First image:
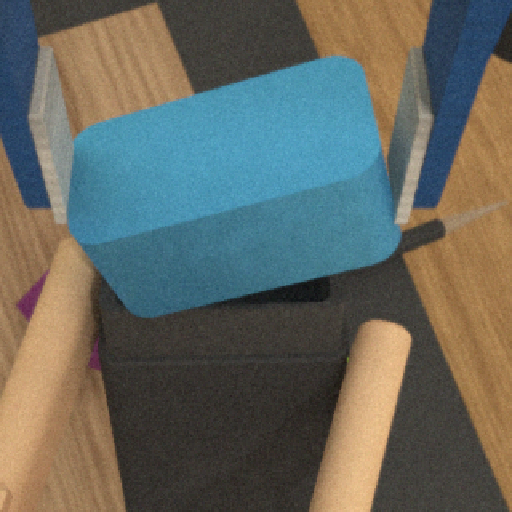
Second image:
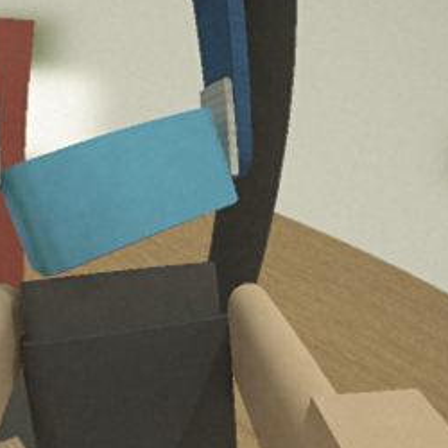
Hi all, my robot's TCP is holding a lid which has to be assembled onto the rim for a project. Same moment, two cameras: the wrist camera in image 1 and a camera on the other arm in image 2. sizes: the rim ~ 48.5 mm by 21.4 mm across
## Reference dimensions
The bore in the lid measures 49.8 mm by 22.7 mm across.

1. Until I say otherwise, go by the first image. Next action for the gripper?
Swing the lid's tail end 16° right and 12° to the far side, pivoting on its leading end. Twist it 2° clockwise, as seen from its tail end. Shift the lid 6.4 mm left. Then guide it straight on.
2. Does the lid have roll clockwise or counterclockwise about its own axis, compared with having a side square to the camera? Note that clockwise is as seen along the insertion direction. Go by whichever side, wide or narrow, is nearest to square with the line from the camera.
Clockwise
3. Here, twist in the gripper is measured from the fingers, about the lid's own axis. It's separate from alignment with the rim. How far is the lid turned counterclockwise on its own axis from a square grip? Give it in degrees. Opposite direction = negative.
+6
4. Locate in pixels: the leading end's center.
[253, 233]
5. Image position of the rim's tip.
[221, 270]
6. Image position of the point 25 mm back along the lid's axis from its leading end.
[215, 150]
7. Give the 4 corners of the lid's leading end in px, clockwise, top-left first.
[120, 212], [380, 143], [406, 257], [124, 325]
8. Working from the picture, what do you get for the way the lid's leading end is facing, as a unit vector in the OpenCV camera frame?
[0.28, 0.47, 0.84]
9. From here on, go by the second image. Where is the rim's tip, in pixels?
[115, 272]
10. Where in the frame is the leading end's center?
[134, 232]
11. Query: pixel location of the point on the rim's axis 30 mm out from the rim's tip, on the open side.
[102, 159]
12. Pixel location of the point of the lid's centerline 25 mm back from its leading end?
[102, 141]
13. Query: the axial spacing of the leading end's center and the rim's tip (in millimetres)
9.8 mm
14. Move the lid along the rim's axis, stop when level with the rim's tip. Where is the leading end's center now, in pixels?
[138, 269]
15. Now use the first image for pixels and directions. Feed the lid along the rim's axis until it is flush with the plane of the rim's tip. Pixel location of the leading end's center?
[253, 269]
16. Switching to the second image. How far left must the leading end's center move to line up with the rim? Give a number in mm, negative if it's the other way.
+6.1
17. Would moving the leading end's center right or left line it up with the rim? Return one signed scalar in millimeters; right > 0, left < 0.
-6.1
